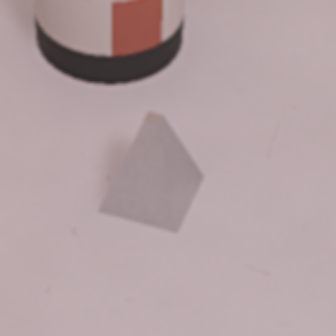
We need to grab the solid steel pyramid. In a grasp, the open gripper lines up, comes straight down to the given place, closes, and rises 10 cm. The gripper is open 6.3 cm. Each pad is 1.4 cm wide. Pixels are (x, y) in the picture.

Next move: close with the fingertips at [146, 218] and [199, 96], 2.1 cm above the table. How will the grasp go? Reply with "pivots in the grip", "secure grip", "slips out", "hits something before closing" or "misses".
secure grip
